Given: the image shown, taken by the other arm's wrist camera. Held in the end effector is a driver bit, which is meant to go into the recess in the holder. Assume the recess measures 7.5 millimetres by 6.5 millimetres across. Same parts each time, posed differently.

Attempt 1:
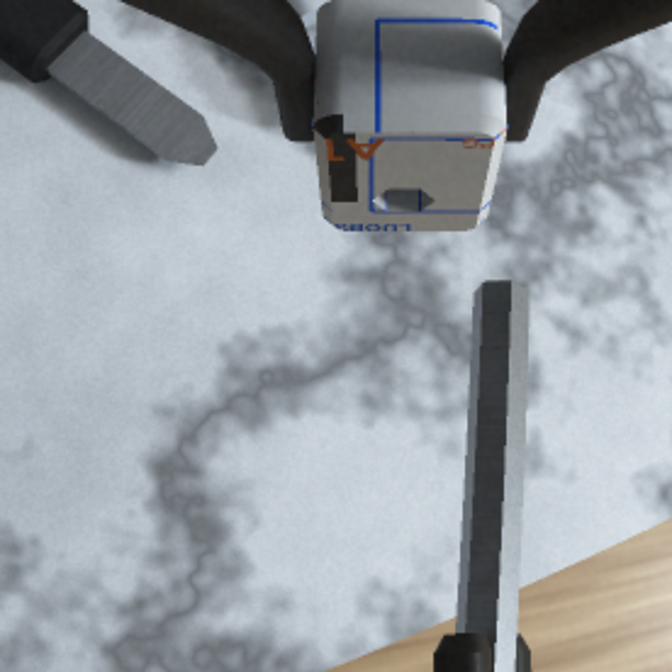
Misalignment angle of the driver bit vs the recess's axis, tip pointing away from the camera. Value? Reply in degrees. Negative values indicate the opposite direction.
3
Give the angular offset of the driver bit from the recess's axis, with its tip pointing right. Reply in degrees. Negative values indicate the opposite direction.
4
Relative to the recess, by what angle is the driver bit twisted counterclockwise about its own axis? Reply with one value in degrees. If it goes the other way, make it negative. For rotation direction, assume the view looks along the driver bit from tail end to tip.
16
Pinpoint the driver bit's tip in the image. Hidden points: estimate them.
(501, 288)

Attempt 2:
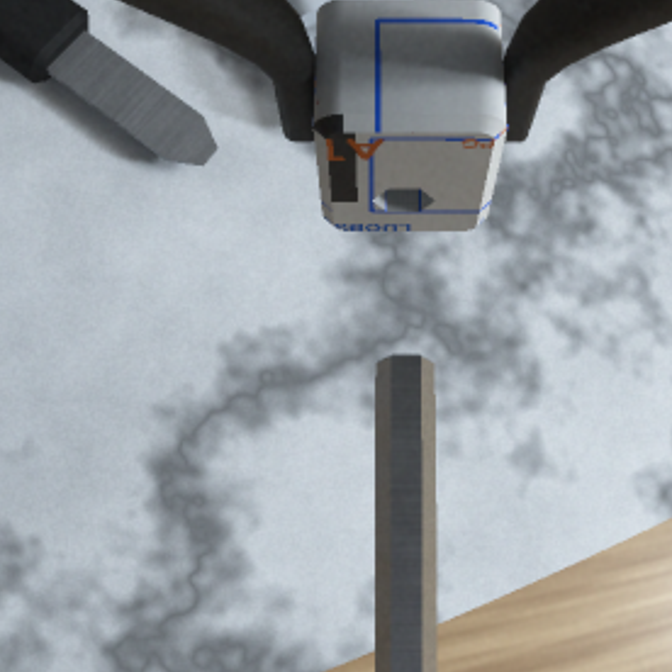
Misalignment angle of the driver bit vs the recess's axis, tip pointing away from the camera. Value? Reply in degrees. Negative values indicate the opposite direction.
0
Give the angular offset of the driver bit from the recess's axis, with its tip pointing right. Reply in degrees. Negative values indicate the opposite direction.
0
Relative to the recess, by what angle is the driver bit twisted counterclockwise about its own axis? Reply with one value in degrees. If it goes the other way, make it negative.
0
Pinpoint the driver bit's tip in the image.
(405, 360)

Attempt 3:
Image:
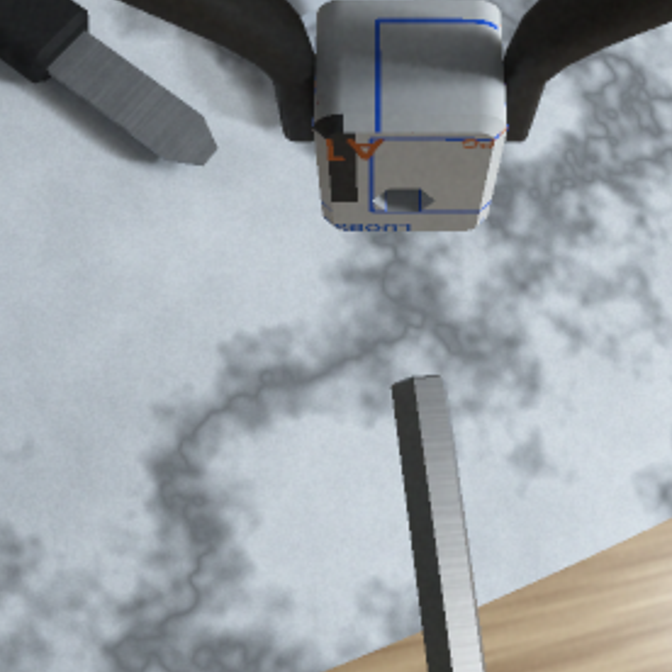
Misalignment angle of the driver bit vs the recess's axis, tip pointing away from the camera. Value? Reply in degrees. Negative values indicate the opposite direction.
0
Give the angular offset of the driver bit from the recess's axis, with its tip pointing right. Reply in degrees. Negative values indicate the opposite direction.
-7
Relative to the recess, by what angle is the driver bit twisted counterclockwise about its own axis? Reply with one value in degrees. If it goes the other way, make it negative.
-18
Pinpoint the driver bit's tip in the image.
(418, 381)

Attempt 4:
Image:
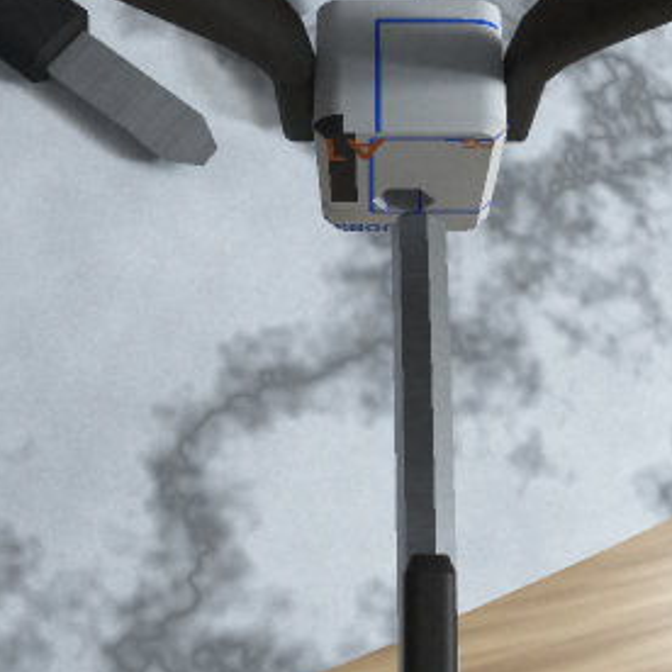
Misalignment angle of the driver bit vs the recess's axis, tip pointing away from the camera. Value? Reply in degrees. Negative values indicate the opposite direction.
-1
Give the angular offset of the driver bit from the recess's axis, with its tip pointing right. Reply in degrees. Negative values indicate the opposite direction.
-1
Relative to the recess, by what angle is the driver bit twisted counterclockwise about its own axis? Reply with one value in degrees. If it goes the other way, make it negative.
14
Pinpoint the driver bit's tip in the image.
(418, 220)

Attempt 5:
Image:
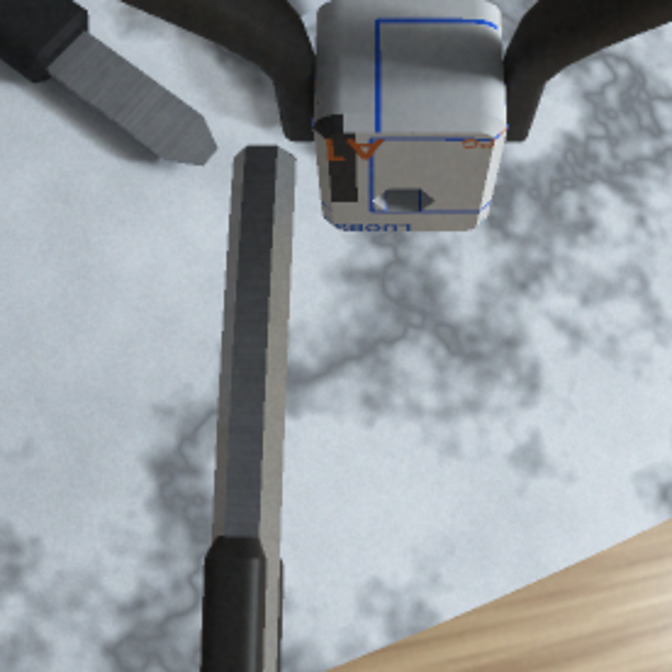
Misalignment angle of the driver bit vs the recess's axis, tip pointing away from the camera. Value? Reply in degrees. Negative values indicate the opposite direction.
-4
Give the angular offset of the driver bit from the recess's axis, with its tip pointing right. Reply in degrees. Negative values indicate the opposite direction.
1
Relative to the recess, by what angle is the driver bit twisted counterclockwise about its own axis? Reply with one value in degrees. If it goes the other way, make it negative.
2
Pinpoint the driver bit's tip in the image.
(265, 154)

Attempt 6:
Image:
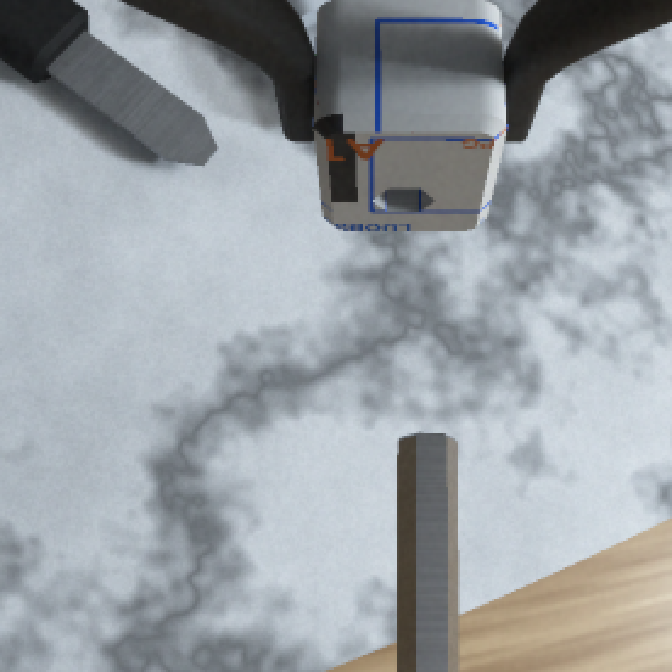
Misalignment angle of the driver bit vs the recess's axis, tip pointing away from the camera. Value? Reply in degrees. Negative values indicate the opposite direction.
-1
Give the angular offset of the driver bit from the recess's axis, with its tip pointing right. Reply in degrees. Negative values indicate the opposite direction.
0
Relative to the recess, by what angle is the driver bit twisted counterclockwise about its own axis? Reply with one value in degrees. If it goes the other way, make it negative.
-6
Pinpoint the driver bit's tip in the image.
(427, 437)

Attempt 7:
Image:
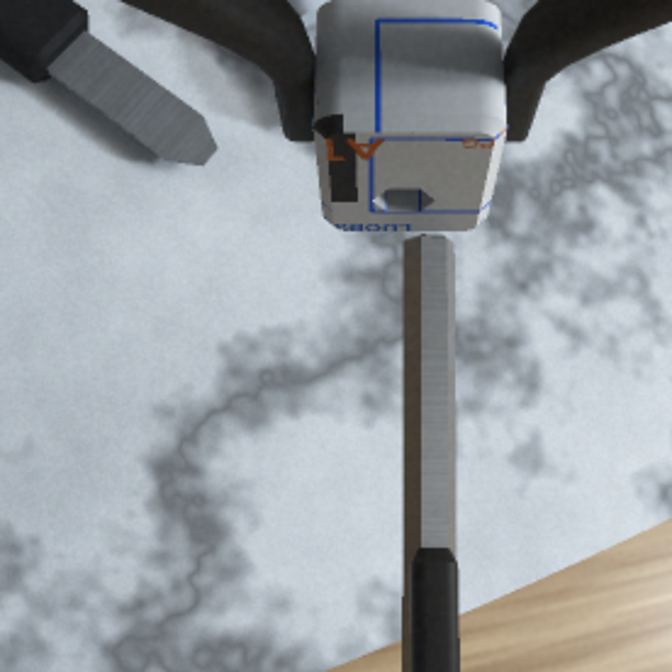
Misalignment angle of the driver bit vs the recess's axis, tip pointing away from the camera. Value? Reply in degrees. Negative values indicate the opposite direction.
-8
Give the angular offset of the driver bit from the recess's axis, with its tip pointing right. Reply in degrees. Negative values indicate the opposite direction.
1
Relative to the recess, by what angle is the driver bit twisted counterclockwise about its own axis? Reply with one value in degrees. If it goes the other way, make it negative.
-9
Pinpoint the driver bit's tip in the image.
(429, 239)

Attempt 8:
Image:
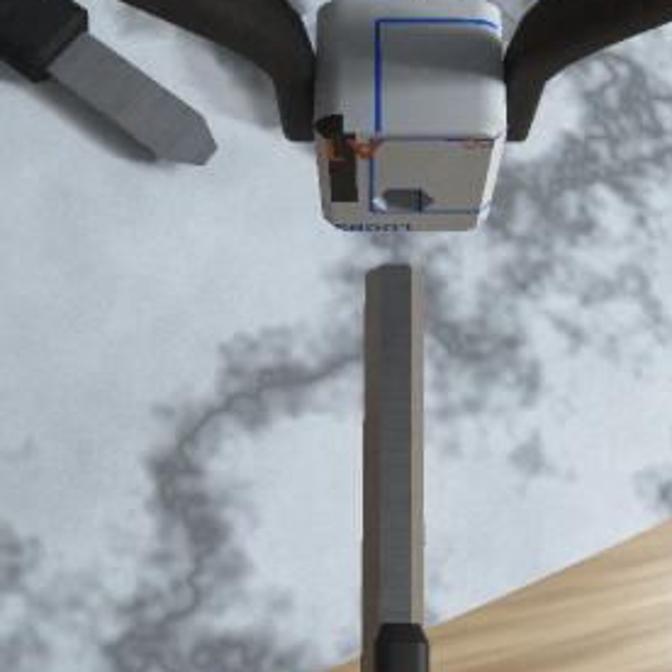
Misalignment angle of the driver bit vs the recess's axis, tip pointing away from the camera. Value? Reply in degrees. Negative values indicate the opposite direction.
-1
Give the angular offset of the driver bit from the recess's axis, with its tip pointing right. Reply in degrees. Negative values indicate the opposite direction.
0
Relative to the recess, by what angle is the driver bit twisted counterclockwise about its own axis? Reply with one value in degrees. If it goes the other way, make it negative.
-4
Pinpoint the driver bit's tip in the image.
(394, 271)
